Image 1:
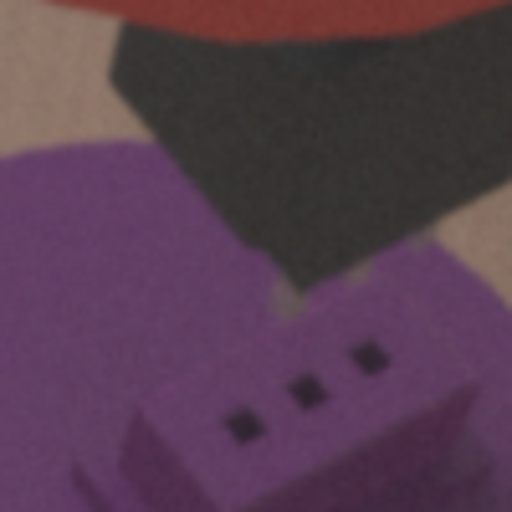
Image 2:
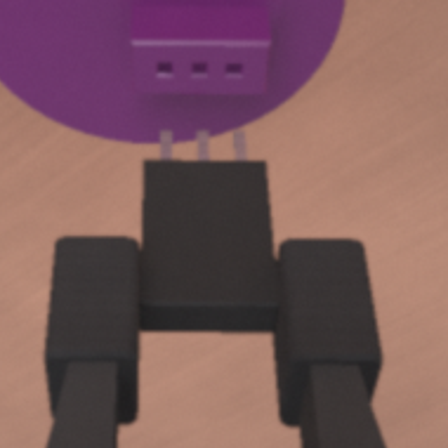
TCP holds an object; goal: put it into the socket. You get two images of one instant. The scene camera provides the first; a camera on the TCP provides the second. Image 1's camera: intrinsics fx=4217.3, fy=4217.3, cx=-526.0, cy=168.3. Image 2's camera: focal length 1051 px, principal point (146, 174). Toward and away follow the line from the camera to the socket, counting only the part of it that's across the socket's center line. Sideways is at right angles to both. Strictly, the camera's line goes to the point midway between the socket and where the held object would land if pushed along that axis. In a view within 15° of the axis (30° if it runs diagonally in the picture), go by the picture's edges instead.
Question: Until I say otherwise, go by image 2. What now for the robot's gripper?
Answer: It's lined up and straight, so push it straight in.
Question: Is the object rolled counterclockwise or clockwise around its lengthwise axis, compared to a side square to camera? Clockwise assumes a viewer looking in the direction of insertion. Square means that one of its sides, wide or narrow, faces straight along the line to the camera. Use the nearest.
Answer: Clockwise
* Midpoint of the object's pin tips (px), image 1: (351, 273)
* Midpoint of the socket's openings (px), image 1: (309, 390)
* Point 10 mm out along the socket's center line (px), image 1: (338, 306)
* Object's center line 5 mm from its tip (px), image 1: (367, 228)
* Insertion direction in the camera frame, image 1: [-0.02, 0.57, 0.82]
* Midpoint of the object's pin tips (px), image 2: (202, 134)
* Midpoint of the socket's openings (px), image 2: (199, 69)
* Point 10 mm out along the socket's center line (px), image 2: (201, 116)
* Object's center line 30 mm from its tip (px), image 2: (208, 310)
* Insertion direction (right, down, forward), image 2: [0.01, -0.72, 0.69]
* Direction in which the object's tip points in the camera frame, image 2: [0.01, -0.72, 0.69]
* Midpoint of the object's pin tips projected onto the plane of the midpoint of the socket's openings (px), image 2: (200, 69)
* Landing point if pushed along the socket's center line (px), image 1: (311, 389)
